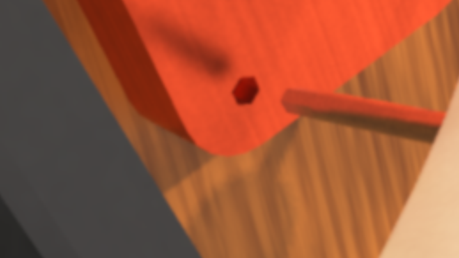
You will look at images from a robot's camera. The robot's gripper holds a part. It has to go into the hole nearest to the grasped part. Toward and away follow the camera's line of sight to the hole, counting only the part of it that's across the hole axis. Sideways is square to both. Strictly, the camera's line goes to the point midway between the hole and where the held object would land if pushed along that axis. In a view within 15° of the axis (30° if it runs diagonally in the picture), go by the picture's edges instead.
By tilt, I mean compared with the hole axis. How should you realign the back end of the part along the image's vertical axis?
Tilt it down
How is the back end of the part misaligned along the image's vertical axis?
Tilted up
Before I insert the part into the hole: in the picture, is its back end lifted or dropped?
Lifted
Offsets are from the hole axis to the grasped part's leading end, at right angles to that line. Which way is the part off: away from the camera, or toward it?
away
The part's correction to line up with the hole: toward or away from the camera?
Toward
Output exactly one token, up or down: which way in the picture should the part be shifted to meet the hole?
down
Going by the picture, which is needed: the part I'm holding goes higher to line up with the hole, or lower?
lower
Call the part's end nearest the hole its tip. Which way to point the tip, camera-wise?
Toward the camera.
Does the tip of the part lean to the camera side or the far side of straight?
It leans to the far side, by 14°.
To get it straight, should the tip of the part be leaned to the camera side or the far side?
Lean it 14° to the camera side.
